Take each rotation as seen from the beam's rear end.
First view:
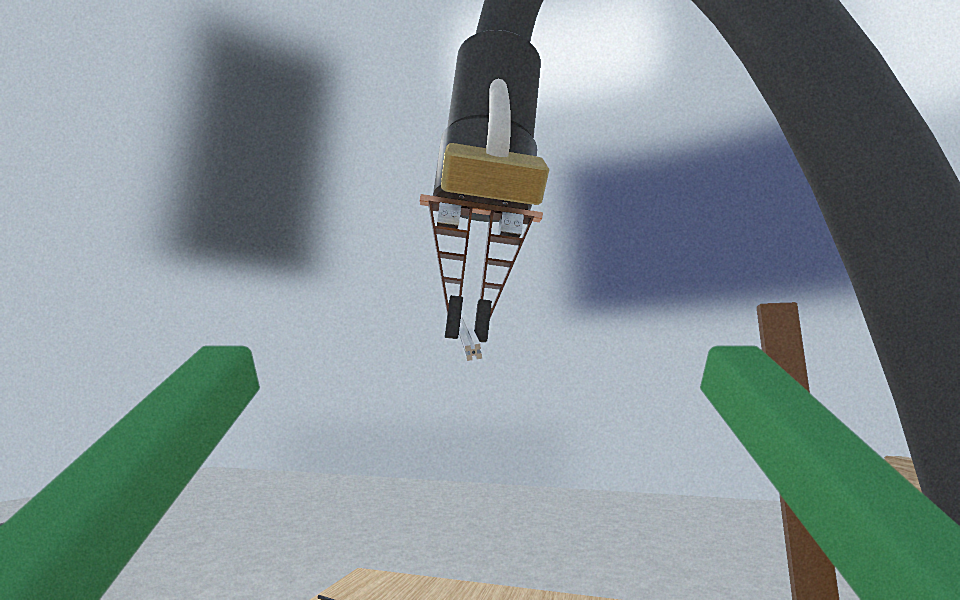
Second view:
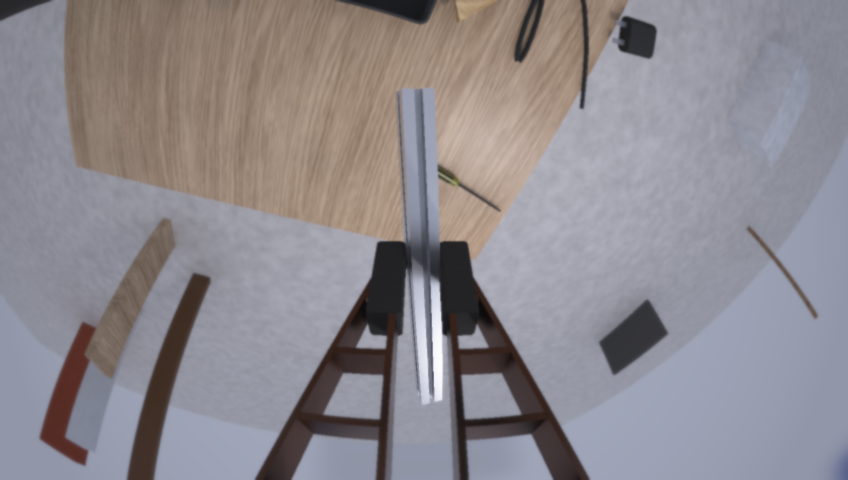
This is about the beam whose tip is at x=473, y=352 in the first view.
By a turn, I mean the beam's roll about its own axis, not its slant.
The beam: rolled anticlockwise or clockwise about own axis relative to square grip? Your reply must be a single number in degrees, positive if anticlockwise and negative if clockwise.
-16.2
